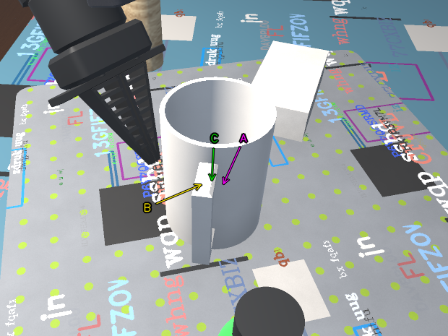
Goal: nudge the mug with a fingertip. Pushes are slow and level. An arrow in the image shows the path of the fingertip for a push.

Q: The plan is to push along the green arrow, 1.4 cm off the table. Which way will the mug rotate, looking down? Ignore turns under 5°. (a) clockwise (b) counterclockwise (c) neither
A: c

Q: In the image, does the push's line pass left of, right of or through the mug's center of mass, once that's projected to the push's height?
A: Through it

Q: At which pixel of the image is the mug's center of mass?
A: (213, 178)
